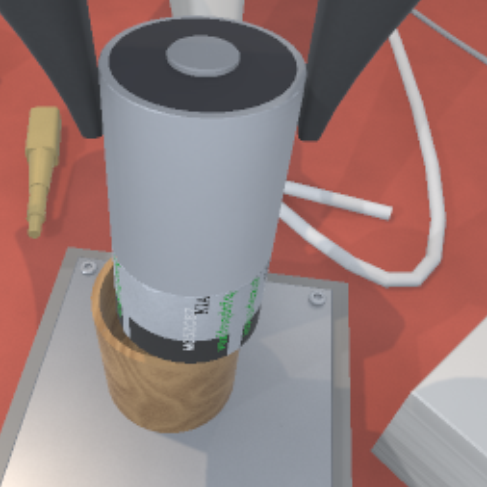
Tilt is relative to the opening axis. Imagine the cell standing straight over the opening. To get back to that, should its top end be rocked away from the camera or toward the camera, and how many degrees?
Toward the camera, 6 degrees.
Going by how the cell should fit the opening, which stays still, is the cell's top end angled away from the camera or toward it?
The top end is angled 6 degrees away from the camera.
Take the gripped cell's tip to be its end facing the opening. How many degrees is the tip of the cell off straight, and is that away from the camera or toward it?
6°, toward the camera
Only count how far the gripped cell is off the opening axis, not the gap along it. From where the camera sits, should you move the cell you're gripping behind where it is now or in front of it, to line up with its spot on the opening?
Behind
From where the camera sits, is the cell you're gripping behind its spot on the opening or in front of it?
In front
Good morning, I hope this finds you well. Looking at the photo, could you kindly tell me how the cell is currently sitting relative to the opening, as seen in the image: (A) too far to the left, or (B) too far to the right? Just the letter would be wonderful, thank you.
B
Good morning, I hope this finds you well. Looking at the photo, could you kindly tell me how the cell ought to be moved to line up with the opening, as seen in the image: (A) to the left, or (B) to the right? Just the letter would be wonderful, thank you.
A
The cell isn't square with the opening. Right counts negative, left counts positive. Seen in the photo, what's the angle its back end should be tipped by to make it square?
2°
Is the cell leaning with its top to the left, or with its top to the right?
Top to the right
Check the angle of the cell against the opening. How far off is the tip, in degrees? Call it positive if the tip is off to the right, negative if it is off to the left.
-2°
